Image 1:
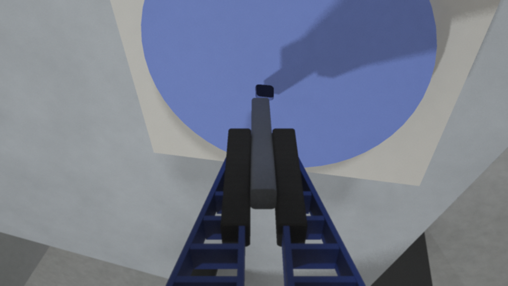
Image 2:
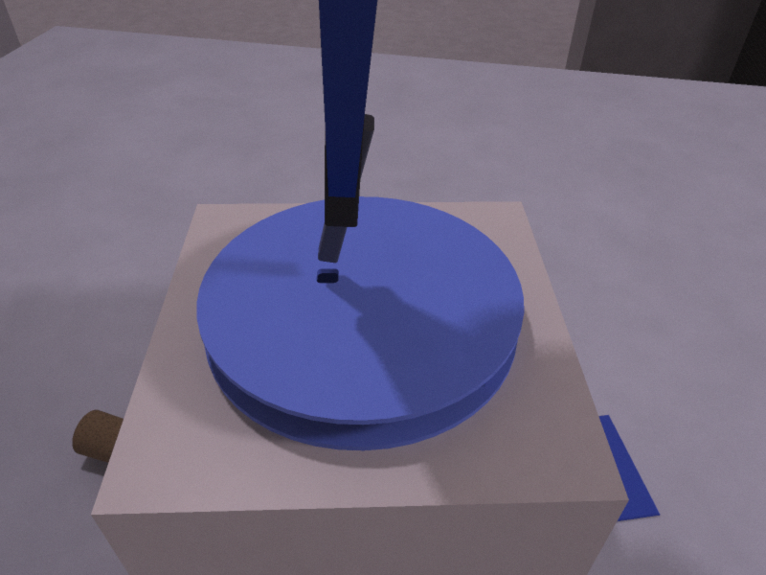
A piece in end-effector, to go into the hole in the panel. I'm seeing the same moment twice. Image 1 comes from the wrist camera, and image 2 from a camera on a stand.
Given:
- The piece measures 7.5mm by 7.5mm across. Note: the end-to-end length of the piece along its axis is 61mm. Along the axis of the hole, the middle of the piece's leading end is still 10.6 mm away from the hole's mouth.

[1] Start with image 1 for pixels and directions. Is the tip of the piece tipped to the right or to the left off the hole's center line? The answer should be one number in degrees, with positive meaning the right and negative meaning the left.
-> -8
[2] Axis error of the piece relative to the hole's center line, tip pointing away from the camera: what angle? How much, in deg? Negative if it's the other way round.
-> 15
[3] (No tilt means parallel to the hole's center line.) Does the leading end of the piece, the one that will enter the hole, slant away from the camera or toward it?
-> away
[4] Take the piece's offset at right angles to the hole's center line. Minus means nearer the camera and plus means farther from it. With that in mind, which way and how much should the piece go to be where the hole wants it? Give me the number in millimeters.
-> +0.7 mm
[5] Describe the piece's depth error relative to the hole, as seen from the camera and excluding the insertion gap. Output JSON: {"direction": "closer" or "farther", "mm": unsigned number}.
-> {"direction": "closer", "mm": 0.7}
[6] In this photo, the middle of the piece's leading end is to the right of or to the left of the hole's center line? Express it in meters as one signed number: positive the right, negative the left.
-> -0.0002
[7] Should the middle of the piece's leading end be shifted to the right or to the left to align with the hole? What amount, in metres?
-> 0.0002 m right
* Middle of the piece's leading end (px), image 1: (260, 105)
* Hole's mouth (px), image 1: (264, 92)
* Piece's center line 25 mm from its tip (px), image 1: (261, 135)
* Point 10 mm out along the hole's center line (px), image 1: (260, 106)
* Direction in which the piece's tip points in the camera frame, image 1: [0.00, -0.52, 0.85]
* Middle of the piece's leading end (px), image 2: (328, 254)
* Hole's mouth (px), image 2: (327, 275)
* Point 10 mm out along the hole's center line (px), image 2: (326, 255)
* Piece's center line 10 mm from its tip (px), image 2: (332, 236)
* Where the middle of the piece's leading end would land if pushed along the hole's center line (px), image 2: (329, 275)
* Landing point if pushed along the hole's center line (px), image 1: (264, 91)
